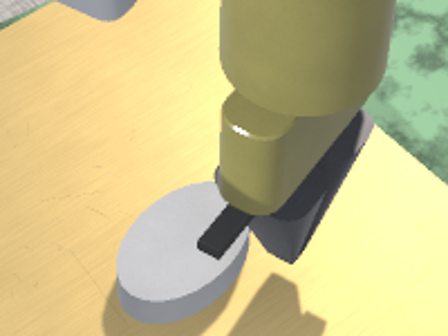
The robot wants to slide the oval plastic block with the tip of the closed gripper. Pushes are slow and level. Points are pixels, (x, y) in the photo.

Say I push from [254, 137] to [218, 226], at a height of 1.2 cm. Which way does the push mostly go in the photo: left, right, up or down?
down

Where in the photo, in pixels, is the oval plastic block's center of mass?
[184, 251]

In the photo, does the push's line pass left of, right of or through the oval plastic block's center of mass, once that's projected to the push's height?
Right of it

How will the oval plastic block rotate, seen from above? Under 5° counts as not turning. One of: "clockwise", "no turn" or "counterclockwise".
clockwise
